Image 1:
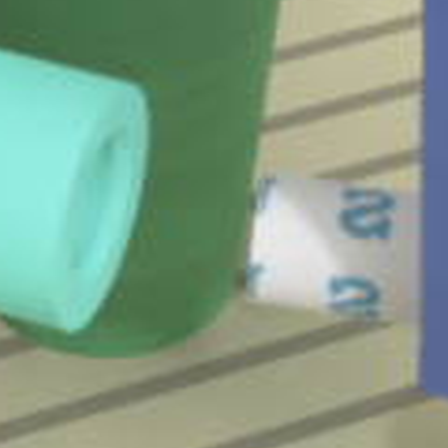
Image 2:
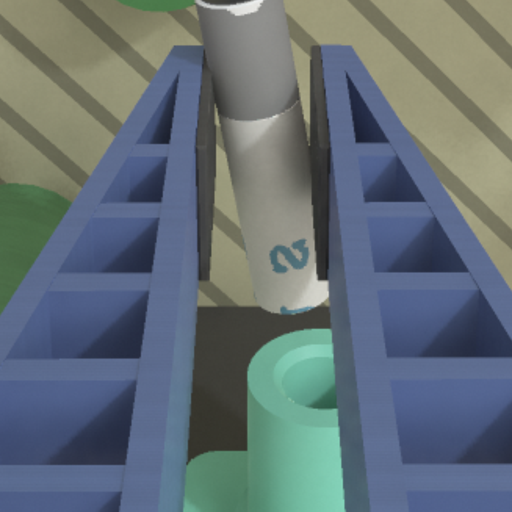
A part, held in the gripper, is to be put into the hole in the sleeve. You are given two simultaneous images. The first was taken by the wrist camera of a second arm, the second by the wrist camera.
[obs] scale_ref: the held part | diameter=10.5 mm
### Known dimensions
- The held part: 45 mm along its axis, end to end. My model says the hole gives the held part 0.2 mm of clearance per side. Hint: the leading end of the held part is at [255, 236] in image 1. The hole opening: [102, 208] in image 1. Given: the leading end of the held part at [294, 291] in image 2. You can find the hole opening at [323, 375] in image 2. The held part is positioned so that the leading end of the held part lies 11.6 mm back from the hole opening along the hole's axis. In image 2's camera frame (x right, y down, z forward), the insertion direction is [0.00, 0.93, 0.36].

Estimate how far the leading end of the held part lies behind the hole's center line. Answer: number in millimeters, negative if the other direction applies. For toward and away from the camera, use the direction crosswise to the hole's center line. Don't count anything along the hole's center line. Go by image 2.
+2
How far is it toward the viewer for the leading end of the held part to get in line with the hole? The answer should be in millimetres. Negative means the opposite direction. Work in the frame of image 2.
+2
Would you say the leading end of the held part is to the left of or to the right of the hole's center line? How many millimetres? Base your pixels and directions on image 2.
Left, 4 mm
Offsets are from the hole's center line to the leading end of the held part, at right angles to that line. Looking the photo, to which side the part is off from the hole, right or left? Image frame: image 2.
Left
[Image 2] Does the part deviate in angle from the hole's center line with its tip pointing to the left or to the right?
Right
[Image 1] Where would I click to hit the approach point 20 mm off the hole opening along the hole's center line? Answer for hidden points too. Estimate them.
[343, 272]
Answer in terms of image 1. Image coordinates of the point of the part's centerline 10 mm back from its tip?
[379, 253]
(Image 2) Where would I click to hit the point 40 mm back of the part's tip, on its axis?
[242, 17]
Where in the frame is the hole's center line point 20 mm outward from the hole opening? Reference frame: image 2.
[325, 246]
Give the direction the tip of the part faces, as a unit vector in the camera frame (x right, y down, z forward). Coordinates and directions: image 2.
[0.17, 0.92, 0.35]
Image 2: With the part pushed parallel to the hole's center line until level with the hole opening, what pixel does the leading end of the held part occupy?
[293, 364]
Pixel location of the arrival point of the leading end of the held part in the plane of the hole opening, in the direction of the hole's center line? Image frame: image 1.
[120, 200]
